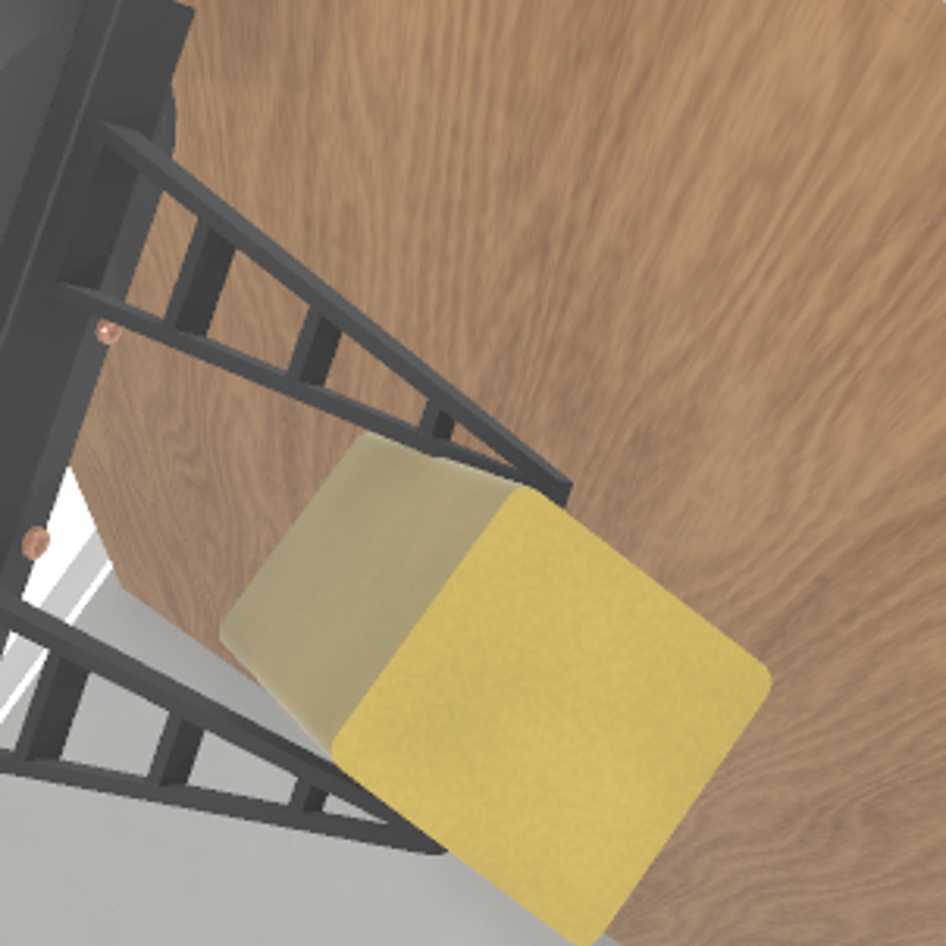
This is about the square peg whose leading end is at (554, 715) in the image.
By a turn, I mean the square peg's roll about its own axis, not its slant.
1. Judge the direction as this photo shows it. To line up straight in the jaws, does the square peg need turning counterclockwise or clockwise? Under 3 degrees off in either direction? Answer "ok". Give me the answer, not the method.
counterclockwise
